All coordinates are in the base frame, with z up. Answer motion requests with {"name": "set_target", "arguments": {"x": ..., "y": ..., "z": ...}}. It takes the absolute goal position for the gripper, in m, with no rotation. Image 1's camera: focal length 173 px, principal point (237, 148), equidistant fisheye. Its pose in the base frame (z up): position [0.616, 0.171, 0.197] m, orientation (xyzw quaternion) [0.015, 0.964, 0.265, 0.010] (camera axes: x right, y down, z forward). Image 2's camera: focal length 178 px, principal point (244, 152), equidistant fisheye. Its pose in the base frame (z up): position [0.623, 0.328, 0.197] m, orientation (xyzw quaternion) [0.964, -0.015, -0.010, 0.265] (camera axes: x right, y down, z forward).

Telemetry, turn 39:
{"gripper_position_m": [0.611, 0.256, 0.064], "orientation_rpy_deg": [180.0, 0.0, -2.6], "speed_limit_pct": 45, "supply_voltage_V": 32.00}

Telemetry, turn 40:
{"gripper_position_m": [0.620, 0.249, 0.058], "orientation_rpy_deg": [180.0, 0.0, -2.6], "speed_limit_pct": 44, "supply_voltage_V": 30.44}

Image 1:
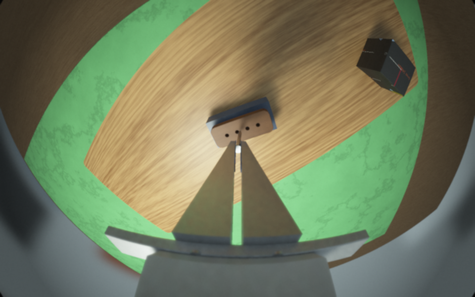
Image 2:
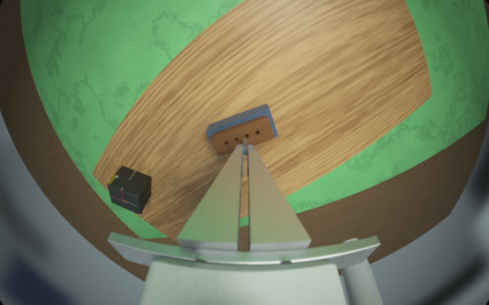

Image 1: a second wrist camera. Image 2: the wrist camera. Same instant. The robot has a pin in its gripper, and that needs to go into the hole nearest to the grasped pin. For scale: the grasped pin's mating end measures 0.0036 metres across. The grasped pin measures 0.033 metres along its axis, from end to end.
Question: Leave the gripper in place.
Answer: {"name": "set_target", "arguments": {"x": 0.620, "y": 0.249, "z": 0.058}}

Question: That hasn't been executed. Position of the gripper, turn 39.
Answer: [0.611, 0.256, 0.064]

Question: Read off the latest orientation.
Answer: [180.0, 0.0, -2.6]

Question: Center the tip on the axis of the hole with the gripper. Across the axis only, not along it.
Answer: {"name": "set_target", "arguments": {"x": 0.624, "y": 0.251, "z": 0.058}}
